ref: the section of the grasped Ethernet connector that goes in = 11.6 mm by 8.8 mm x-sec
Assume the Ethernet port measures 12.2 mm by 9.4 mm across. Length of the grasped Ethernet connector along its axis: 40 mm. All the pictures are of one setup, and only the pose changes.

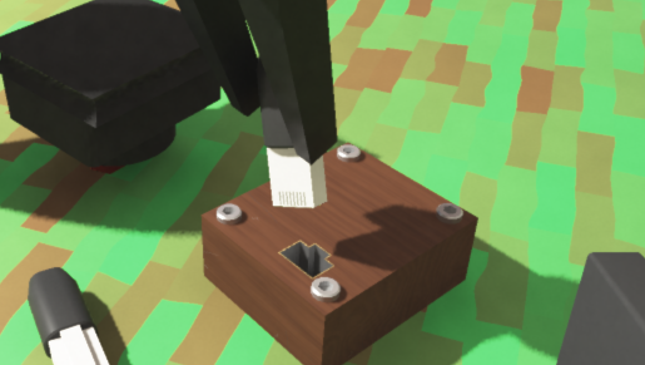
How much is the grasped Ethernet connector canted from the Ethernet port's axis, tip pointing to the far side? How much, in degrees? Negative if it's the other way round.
-25
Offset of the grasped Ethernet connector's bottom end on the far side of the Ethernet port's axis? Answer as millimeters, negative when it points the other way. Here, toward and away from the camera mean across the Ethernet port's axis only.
+3
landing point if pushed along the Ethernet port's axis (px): [298, 251]
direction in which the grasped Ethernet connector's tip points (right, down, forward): [0.12, 0.98, 0.14]
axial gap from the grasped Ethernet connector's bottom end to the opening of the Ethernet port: 15 mm

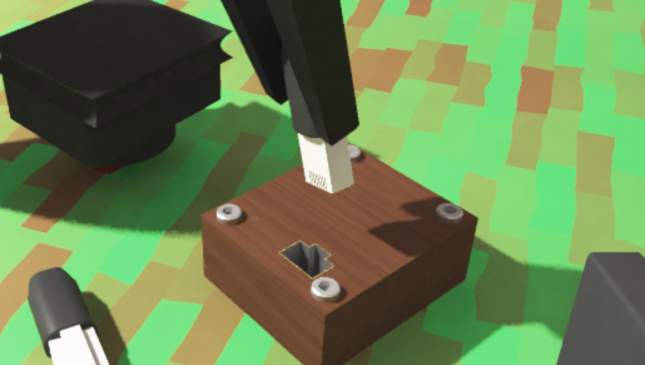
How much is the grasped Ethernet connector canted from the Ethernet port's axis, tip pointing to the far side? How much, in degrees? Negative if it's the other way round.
-12
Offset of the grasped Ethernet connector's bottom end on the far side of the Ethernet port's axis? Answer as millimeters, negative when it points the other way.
+10
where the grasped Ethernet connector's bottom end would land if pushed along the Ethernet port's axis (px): [326, 235]
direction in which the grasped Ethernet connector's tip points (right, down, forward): [0.20, 0.92, 0.33]
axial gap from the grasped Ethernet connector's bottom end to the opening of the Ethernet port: 17 mm
